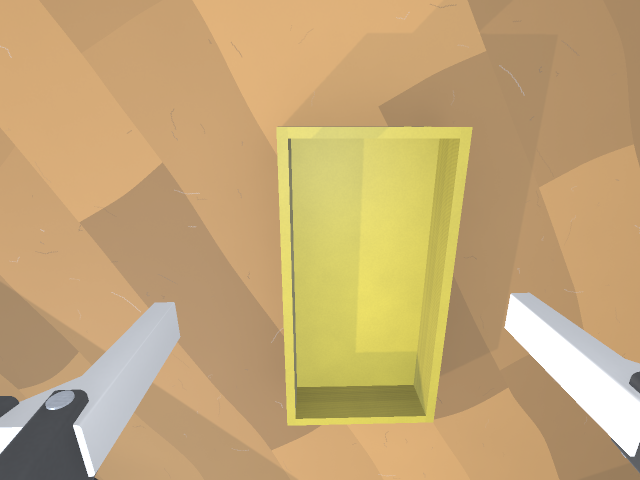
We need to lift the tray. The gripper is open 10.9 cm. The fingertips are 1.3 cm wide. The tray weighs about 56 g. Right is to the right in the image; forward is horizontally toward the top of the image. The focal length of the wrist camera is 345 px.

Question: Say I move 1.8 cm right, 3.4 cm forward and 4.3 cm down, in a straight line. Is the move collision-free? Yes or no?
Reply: Yes

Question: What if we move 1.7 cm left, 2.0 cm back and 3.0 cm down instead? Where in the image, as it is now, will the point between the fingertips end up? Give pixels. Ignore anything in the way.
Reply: (296, 320)

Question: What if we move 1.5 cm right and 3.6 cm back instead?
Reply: (384, 402)
